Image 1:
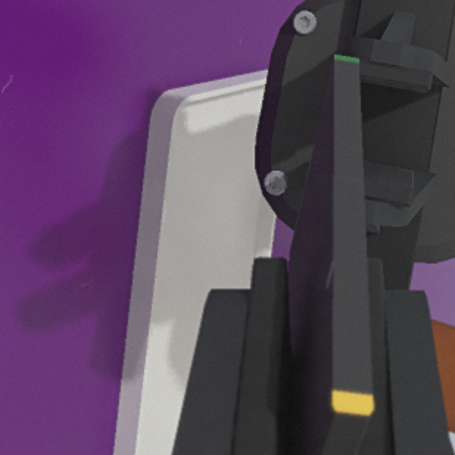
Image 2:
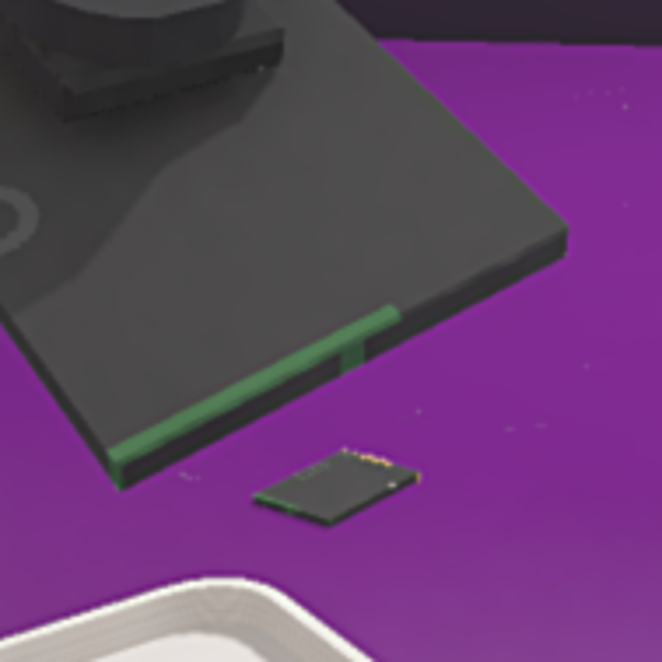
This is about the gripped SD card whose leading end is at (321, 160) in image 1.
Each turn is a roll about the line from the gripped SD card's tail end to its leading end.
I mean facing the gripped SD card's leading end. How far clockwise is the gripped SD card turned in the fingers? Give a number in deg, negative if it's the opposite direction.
-11
